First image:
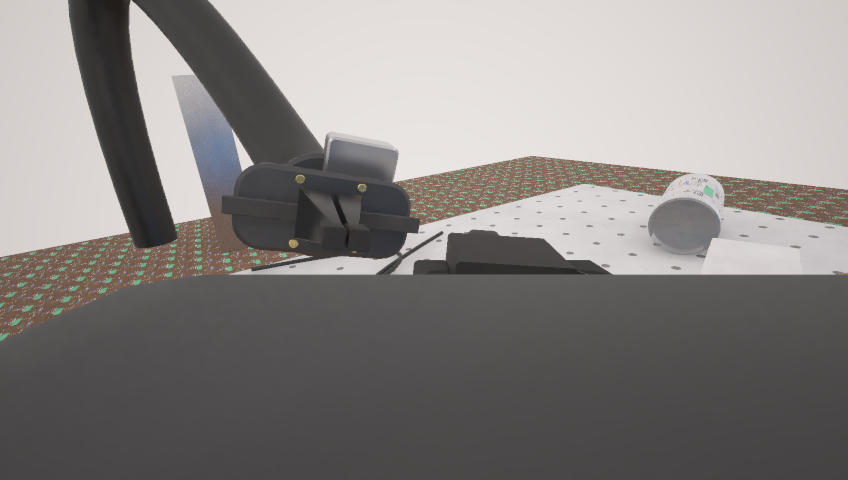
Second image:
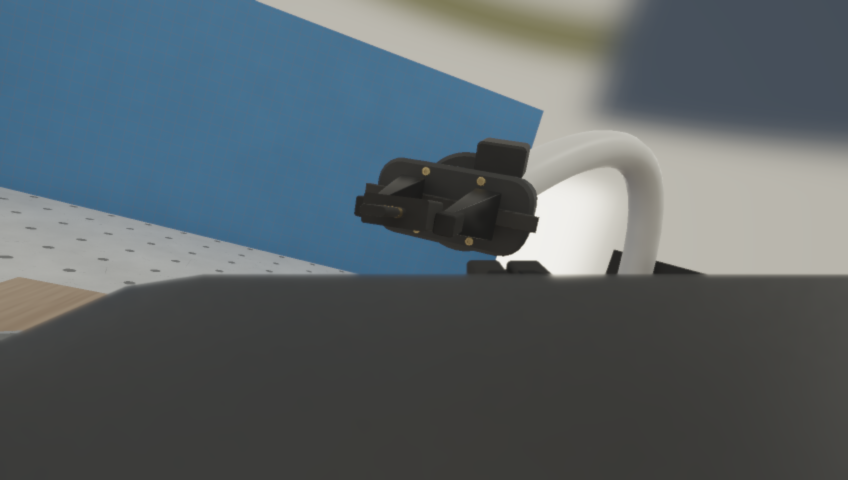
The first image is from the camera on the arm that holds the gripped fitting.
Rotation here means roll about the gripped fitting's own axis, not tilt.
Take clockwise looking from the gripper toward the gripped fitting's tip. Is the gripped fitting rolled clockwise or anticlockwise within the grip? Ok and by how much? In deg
4 degrees clockwise

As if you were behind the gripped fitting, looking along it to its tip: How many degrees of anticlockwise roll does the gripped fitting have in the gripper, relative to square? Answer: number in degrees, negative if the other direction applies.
-4
